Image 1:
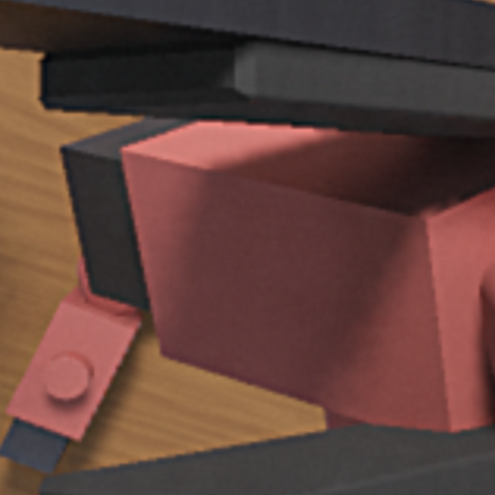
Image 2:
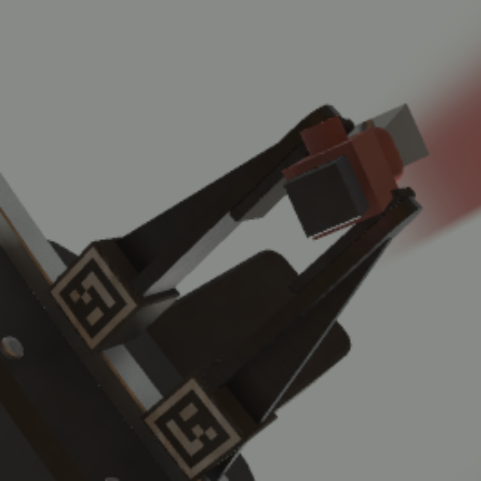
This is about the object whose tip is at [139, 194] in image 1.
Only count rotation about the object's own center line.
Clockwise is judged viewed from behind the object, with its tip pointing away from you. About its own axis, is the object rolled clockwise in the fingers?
No
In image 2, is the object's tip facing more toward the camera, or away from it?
Toward
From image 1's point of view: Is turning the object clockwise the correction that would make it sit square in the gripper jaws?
Yes
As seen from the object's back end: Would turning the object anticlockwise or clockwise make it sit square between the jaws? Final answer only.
Clockwise
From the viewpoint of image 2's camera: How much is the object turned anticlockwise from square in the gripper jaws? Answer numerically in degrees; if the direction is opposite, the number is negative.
-20
